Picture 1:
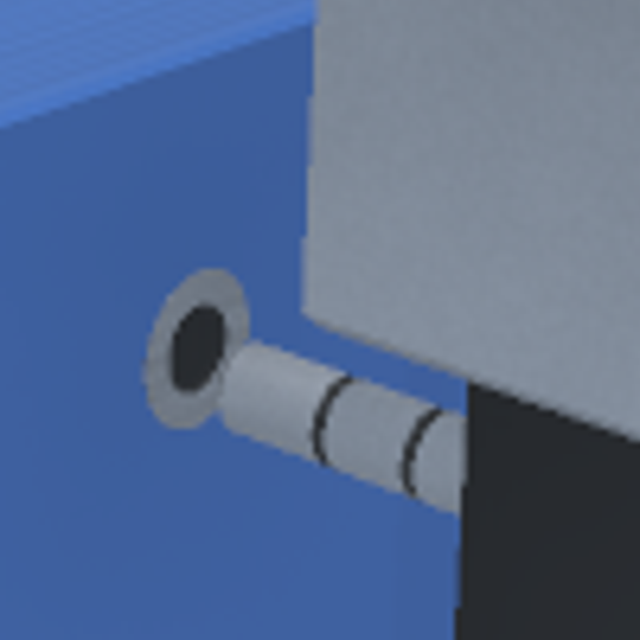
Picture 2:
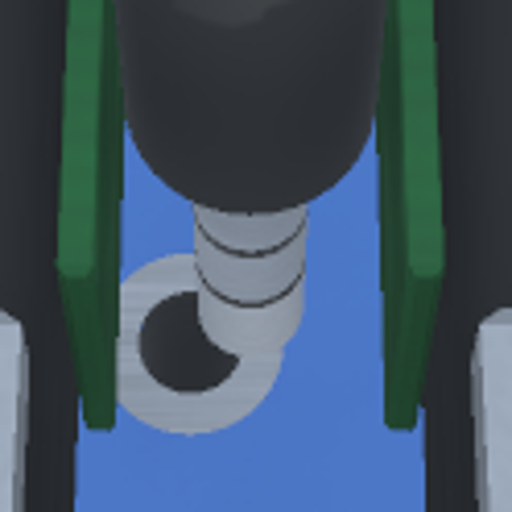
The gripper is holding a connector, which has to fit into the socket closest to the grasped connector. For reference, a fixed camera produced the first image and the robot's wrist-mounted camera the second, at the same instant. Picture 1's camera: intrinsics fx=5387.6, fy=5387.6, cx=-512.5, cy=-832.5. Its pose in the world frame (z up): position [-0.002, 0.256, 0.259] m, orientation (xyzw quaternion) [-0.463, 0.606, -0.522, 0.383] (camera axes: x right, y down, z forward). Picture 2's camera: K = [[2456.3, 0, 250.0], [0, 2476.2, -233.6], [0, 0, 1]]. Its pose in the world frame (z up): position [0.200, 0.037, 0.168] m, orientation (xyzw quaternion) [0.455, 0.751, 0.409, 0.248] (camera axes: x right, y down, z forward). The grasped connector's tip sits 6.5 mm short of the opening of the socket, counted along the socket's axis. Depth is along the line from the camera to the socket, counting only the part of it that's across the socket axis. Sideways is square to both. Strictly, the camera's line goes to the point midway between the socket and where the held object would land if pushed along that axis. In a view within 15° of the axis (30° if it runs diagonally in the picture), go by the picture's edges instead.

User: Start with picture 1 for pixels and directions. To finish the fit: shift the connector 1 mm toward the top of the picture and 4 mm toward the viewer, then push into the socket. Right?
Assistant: No. That move goes the wrong way. Shift the connector 1 mm toward the top of the picture and 4 mm away from the viewer. Then slide it straight in.
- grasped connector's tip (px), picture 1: (236, 383)
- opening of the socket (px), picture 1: (197, 348)
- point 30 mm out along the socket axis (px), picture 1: (547, 476)
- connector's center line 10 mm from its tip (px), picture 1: (352, 425)
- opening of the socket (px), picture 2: (190, 342)
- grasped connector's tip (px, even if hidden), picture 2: (250, 311)
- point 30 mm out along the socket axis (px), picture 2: (179, 142)
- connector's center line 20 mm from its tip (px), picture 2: (250, 177)
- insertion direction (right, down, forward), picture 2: [0.00, 0.54, 0.84]
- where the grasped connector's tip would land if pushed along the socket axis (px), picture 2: (250, 348)
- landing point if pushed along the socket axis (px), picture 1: (163, 356)
